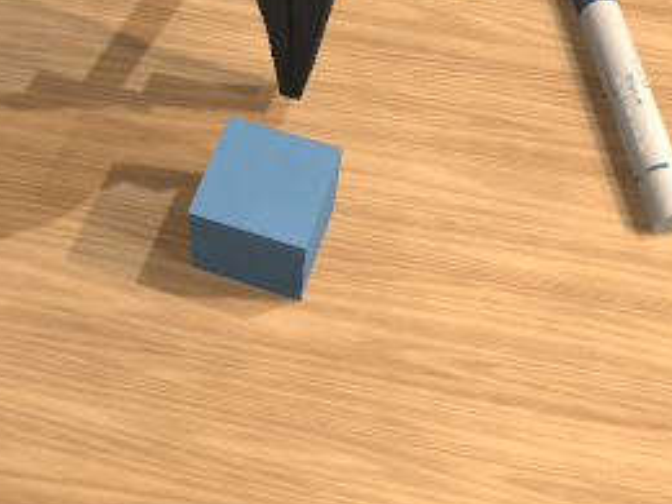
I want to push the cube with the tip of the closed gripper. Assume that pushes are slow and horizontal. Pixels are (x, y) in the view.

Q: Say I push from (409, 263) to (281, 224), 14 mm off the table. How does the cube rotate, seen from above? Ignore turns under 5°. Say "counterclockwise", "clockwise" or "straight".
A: straight
